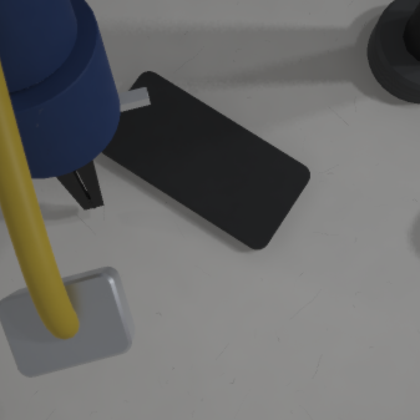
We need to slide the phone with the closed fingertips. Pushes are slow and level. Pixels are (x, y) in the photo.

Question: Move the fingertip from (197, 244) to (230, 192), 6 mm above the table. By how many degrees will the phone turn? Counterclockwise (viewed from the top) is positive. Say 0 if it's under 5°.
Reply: 19

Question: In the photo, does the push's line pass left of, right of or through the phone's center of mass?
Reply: Right of it

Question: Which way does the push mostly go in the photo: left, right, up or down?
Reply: up
